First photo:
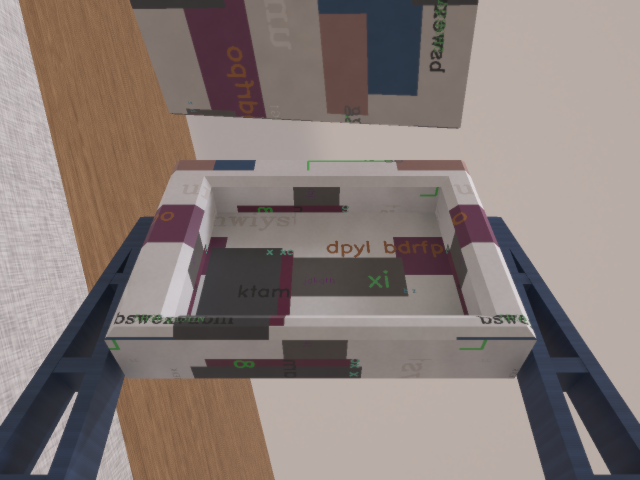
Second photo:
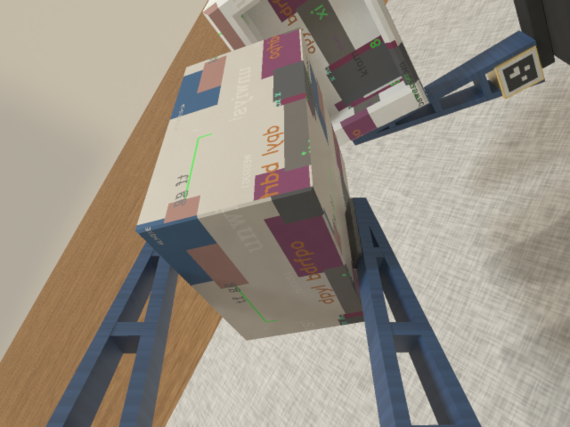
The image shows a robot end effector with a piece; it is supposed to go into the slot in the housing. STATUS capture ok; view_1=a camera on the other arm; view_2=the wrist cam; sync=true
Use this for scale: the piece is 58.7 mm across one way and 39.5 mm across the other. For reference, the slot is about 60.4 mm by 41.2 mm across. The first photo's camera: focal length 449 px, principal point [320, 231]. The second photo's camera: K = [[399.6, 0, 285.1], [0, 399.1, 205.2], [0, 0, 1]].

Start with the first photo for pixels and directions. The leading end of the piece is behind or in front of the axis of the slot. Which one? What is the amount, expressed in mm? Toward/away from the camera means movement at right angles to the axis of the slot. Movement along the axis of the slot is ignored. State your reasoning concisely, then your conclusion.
The first photo: leading end at [327, 77], slot at [327, 235]
The second photo: leading end at [273, 119], slot at [328, 55]
Let g be the gap along the axis, d the offset away from the first photo's camera, and s the offset to the right in the first photo
s ≈ -0.4 mm
In the first photo it looks 35.7 mm out along the axis: 0.72 g + 0.69 d = 35.7
In the second photo it looks -21.7 mm across the axis (right is positive): -0.91 d - 0.4 s = -21.7
Solving: g = 26.6 mm, d = 24.0 mm
Answer: 24.0 mm behind
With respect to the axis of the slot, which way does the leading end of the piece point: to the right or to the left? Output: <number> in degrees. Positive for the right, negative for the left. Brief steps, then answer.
Leading end at [327, 77]
10 mm back along its center line: [323, 31]
If it were straight, that would be at [327, 31]
The difference has a component of 4.2 px to the left
At about 4.77 px/mm, that's 4.2 / 4.77 = 0.9 mm
Its tail end leans asin(0.9 / 10) = 5° that way, so its leading end points to the right
Answer: +5
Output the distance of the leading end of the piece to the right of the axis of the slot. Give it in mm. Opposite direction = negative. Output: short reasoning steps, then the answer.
Leading end at [327, 77], slot at [327, 235]
Gap along the axis ≈ 26.5 mm
Pushed straight in, it lands at [326, 173]
Its miss has a component of 1.6 px to the left
Scale that way ≈ 4.06 px/mm
Offset = 1.6 / 4.06 = 0.4 mm
Answer: -0.4
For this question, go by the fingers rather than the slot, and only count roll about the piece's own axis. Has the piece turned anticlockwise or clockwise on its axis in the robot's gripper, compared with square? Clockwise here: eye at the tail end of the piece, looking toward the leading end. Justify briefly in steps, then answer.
Across its leading end, its midline runs from [211, 74] to [460, 80]
Square in the fingers, that would run from [235, 55] to [448, 104]
So it's rolled about 21° anticlockwise
Answer: Anticlockwise
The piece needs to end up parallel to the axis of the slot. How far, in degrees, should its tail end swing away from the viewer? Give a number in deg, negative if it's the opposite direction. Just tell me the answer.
0
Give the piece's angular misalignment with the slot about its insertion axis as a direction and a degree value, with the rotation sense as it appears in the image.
clockwise 14 deg
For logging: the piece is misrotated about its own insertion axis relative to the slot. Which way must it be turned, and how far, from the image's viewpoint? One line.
counterclockwise 14 degrees
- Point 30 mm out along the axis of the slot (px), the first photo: [329, 116]
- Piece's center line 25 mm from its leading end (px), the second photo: [273, 164]
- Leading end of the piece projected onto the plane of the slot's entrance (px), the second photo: [277, 85]
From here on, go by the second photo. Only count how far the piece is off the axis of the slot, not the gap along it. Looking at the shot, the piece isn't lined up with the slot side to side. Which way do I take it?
Right
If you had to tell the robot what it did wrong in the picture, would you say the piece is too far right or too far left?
I'd say it's too far left.
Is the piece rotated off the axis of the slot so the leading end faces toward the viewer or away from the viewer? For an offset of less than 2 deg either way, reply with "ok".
Toward
